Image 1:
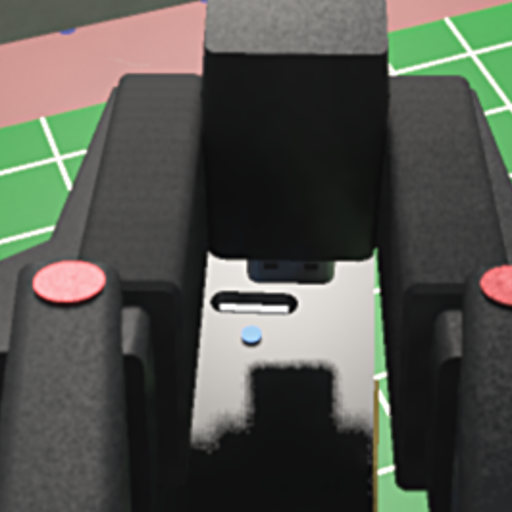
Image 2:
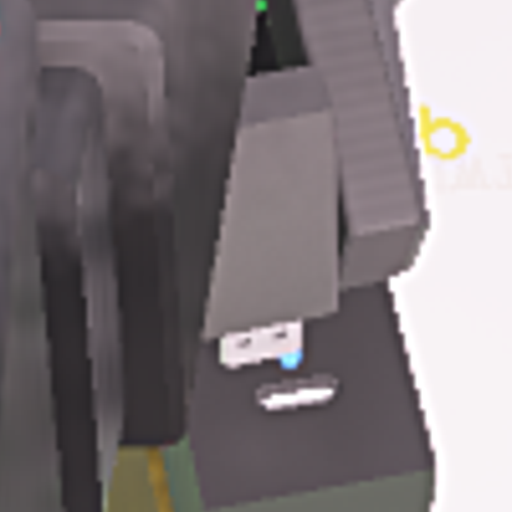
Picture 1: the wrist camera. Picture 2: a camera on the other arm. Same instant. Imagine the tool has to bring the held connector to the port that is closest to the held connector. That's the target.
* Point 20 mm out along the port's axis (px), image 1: (251, 155)
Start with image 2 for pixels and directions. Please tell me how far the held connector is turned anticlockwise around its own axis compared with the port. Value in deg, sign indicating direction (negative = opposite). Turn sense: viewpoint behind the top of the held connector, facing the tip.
2.1
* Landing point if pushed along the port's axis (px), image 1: (290, 317)
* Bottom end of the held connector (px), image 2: (260, 351)
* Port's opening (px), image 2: (297, 392)
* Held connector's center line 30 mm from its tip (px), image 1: (295, 69)
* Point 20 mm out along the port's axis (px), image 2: (305, 285)
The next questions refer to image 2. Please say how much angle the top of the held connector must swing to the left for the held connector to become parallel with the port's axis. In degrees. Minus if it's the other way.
-3.3
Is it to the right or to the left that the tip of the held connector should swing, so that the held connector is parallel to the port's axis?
Left
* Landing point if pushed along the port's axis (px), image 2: (259, 384)
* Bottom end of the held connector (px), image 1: (290, 274)
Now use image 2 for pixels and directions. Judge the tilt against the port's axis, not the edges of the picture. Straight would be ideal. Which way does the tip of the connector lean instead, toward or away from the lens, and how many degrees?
Toward the lens, 8.9°
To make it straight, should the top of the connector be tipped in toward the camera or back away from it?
It should be tipped 8.9 degrees in toward the camera.
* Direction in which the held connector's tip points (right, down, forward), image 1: [0.00, 0.61, 0.80]
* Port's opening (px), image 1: (254, 302)
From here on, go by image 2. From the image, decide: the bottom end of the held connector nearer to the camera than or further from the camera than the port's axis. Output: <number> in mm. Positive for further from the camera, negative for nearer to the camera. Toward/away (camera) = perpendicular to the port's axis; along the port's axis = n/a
0.8
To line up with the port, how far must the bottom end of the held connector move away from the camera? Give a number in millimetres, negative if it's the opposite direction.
-0.8
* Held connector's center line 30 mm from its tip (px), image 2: (255, 142)
